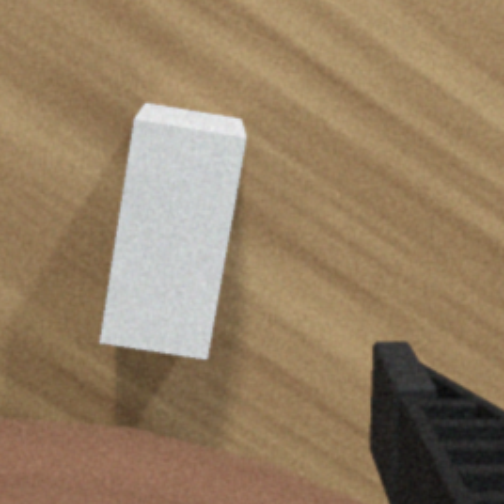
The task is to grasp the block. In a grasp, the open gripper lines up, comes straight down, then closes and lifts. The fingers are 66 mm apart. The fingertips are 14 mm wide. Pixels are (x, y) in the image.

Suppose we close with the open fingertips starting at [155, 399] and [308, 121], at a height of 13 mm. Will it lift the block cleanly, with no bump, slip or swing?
No.
